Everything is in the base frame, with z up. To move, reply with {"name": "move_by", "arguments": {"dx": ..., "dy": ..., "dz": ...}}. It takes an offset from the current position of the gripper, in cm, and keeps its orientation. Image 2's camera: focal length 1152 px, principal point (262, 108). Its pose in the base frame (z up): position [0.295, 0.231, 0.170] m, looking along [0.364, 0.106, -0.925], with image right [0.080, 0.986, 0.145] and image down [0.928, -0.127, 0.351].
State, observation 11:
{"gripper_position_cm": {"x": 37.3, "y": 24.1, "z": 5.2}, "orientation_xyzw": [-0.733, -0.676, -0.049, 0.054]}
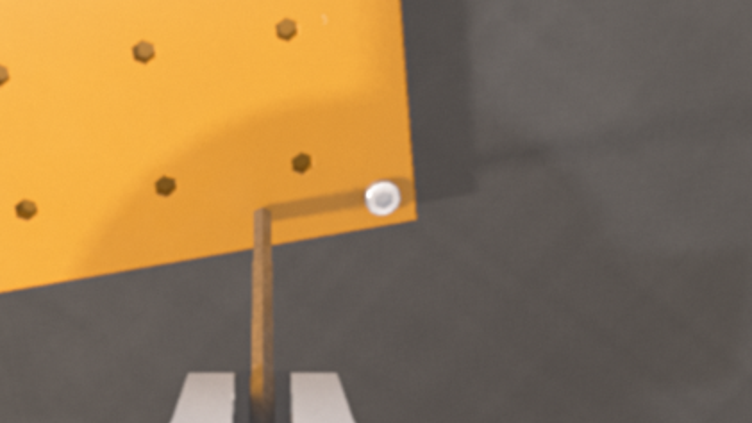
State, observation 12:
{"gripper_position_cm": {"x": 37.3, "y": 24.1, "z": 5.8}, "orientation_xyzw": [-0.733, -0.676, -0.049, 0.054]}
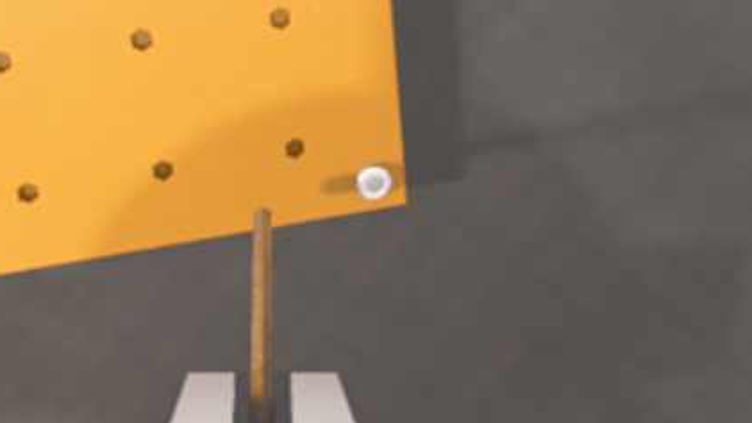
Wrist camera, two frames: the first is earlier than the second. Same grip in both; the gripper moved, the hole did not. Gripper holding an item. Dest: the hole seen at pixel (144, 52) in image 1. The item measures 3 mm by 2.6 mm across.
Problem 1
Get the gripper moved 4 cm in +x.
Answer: {"name": "move_by", "arguments": {"dx": 4.0, "dy": 0.0, "dz": 0.0}}
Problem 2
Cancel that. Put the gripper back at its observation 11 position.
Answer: {"name": "move_by", "arguments": {"dx": 0.0, "dy": 0.0, "dz": -0.6}}
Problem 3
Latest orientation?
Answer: [-0.733, -0.676, -0.049, 0.054]
